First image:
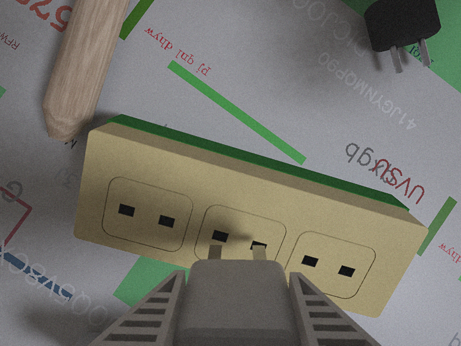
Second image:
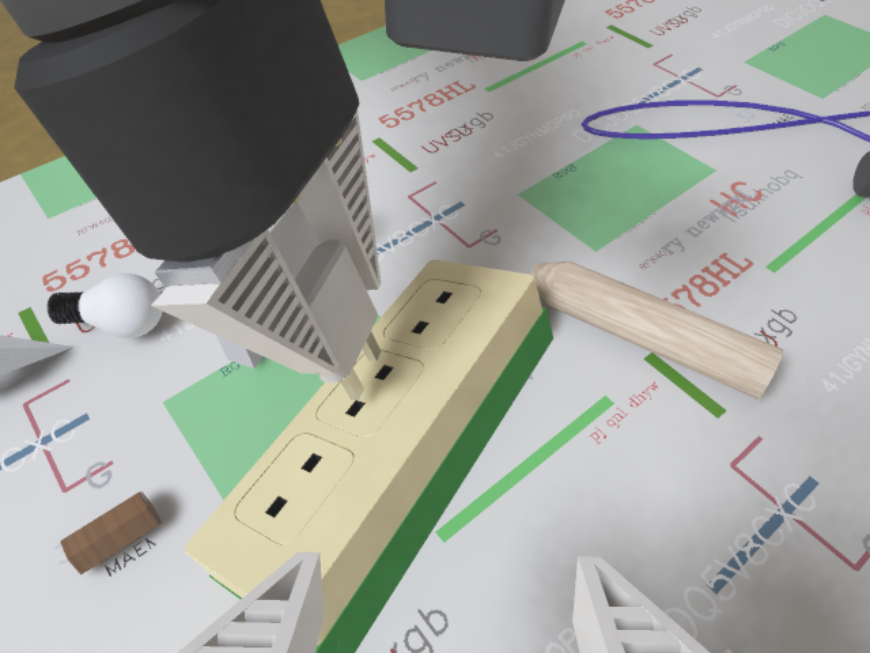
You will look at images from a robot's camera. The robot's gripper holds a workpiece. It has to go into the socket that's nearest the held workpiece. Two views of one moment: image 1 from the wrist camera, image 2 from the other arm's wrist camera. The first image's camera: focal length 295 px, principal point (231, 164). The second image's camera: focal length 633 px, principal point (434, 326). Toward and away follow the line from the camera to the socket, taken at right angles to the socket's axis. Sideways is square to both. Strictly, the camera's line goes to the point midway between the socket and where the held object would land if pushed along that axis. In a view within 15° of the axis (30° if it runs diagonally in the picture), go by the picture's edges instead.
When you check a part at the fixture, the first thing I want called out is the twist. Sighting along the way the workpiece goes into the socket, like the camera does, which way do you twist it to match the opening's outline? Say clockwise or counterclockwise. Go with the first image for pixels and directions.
clockwise

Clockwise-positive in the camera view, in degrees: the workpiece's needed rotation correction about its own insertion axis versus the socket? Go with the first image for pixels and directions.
17°

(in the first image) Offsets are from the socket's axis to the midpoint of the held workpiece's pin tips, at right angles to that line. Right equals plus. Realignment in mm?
1 mm

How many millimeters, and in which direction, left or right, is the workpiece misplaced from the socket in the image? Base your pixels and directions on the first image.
1 mm, left

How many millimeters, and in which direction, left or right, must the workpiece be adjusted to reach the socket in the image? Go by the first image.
1 mm, right

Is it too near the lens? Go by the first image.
Yes

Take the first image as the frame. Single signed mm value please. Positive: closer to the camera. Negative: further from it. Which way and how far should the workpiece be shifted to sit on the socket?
-2

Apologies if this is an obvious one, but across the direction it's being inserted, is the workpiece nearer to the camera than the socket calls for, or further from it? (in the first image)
nearer
